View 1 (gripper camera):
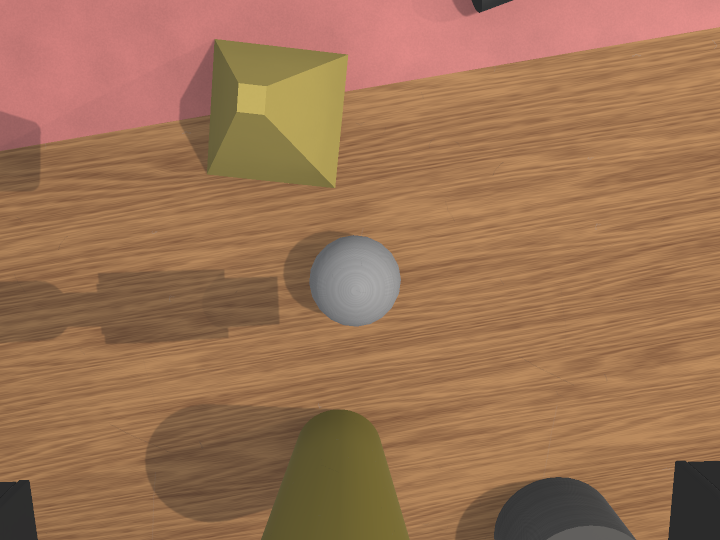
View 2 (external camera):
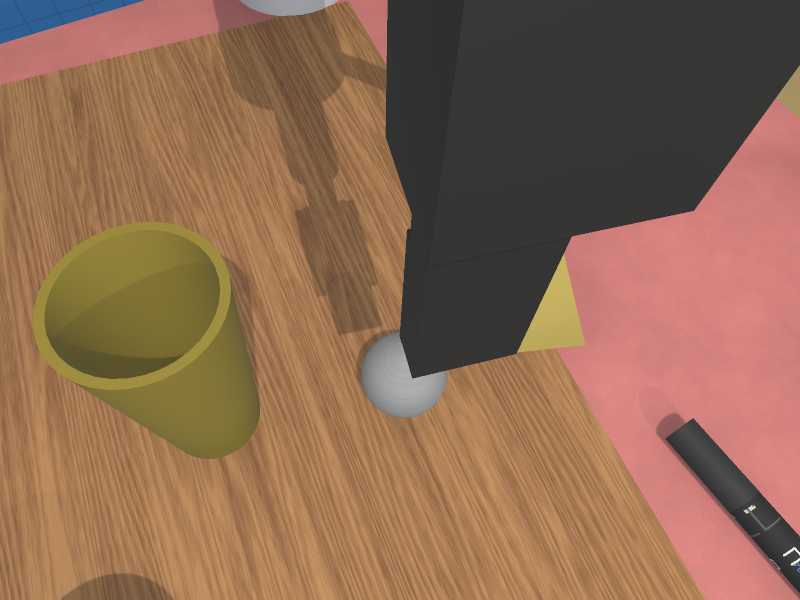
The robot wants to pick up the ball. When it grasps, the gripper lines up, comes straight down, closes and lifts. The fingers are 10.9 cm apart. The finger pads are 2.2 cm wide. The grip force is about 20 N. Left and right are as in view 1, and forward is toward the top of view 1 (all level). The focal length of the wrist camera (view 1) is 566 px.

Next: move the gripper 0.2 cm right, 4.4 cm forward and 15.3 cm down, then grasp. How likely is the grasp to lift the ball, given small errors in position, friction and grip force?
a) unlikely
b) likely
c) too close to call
a

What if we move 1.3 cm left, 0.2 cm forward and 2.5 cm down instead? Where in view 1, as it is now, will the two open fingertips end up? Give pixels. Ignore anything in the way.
[42, 451] and [547, 437]
